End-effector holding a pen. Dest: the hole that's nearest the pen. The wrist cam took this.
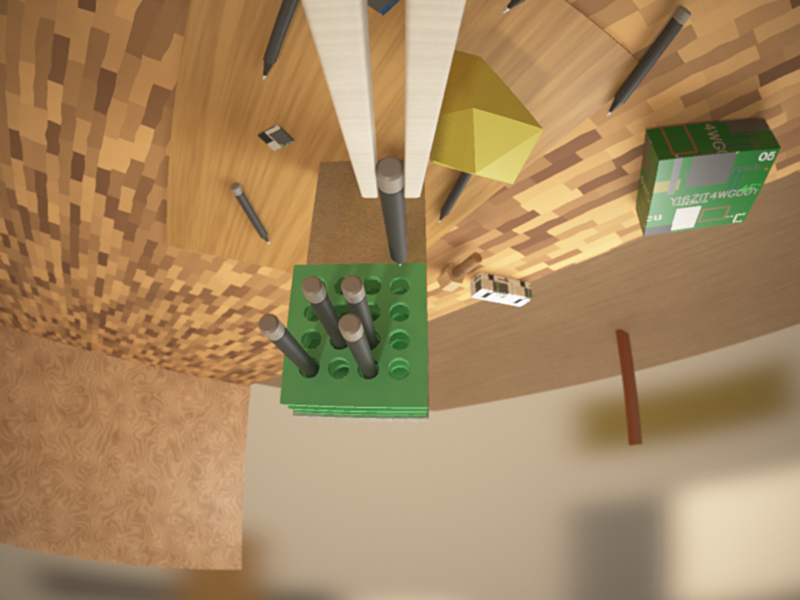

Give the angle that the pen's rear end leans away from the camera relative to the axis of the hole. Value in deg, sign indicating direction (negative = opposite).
-11

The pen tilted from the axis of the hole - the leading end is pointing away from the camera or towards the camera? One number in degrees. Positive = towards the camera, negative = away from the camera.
-11

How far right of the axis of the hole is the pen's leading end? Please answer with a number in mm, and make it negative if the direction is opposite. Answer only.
+1

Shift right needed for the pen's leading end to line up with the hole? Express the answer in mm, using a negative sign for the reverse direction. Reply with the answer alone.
-1

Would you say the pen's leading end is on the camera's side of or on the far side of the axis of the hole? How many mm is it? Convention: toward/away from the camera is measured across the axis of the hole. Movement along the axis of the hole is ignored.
0 mm

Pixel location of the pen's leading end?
(400, 264)

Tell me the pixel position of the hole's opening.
(399, 285)

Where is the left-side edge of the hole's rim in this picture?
(389, 286)

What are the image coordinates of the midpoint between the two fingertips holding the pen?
(391, 187)

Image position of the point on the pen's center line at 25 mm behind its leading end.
(398, 250)

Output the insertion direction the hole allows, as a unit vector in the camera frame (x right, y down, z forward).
[0.03, 0.39, 0.92]

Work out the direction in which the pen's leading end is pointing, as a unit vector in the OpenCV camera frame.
[0.03, 0.21, 0.98]

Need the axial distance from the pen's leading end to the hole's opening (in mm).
27 mm

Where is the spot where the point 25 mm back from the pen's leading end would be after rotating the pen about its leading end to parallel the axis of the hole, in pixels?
(398, 241)

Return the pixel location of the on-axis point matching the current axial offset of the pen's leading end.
(398, 264)

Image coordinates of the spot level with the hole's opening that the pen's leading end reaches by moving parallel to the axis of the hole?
(401, 285)

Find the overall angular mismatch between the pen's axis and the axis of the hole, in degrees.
11°
